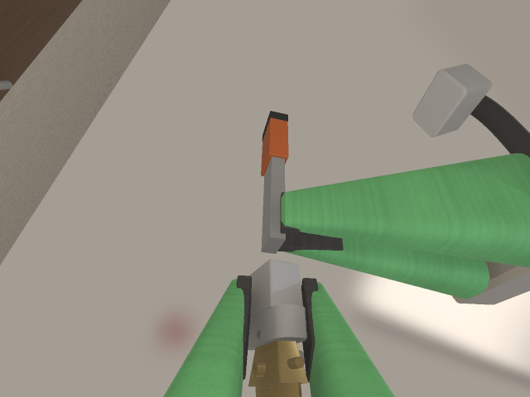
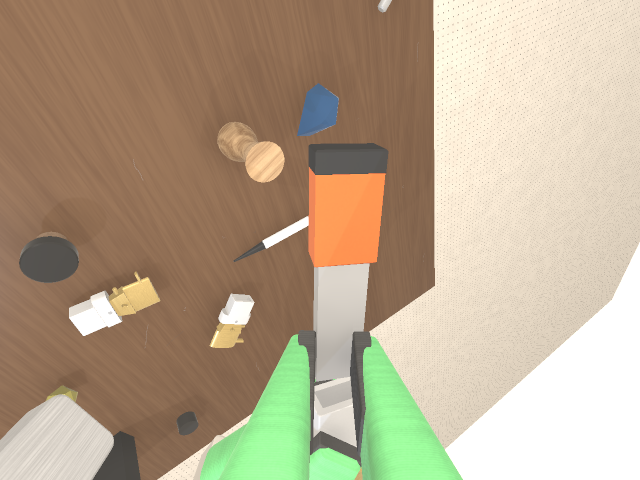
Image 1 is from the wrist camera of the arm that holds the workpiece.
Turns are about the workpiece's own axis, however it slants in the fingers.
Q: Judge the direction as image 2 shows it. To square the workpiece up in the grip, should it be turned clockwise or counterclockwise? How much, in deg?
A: 25.3 degrees clockwise
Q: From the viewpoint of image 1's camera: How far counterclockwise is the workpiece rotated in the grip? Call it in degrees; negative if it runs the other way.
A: -25.3
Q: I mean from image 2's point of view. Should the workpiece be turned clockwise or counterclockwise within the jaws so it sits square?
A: clockwise
